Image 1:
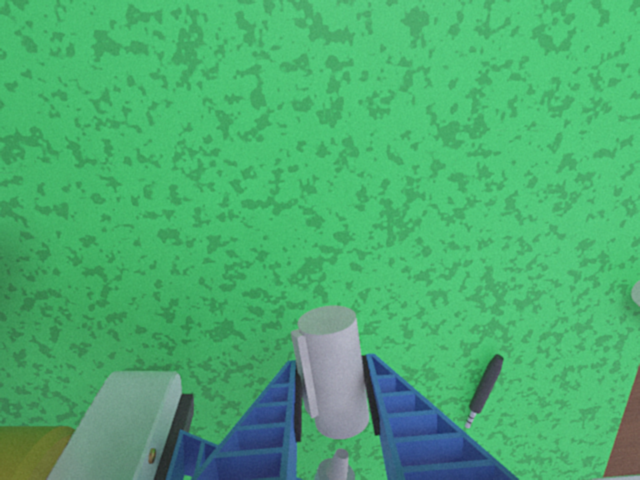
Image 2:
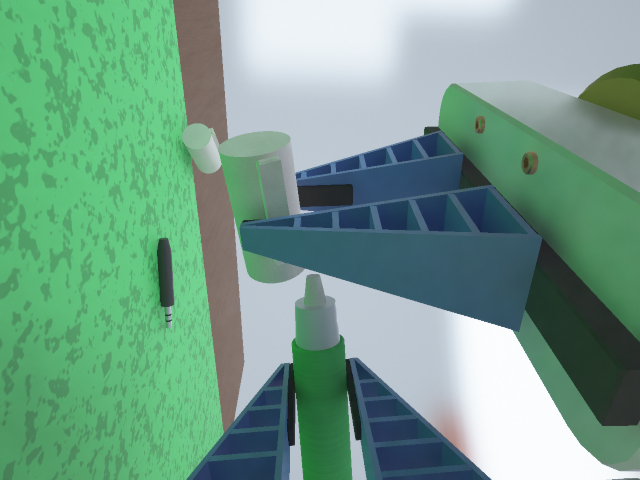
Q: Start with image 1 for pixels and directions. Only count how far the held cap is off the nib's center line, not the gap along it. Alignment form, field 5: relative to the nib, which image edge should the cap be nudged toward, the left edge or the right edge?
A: Right edge
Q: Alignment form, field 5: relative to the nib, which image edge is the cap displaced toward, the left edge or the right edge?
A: Left edge
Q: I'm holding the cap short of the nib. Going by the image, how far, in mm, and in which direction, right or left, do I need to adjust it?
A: 3.1 mm, right
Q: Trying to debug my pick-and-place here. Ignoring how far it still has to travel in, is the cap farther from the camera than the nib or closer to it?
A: Farther
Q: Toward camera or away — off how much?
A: 10.3 mm away from the camera.
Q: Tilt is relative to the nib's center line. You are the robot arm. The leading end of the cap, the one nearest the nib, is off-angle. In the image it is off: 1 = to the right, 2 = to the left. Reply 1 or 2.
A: 1
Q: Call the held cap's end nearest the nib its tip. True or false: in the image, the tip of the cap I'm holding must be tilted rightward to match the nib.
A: False
